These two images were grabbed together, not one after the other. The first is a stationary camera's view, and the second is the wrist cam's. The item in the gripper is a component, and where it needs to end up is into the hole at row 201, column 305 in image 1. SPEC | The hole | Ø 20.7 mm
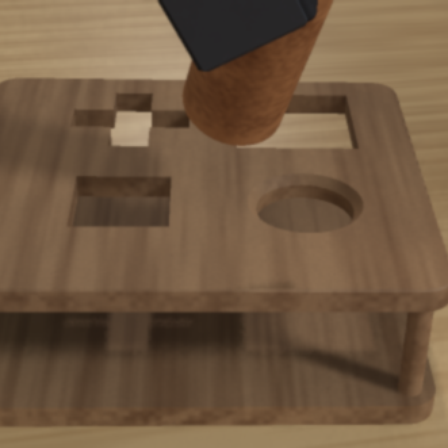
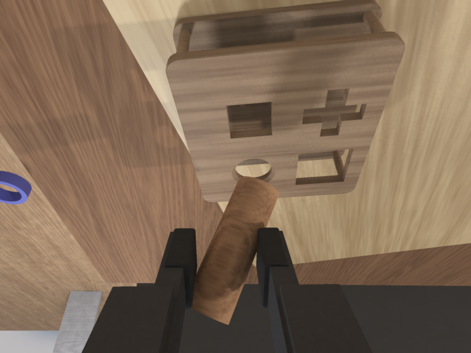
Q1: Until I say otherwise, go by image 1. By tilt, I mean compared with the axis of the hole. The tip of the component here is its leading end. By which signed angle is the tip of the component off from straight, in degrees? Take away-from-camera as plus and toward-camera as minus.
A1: +25°

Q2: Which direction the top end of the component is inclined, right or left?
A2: It is inclined to the right.

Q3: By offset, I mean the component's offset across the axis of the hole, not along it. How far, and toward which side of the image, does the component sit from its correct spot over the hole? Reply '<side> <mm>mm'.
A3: left 15.6mm

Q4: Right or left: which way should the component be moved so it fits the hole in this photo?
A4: right

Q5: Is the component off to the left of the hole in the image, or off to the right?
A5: It's off to the left.
